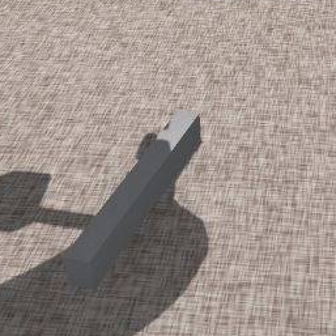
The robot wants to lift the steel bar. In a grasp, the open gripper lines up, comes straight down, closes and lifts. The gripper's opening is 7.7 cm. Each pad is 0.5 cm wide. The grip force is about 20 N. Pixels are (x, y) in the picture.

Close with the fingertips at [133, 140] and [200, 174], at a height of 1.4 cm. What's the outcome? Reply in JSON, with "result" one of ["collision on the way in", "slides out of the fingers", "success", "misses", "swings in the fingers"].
{"result": "swings in the fingers"}
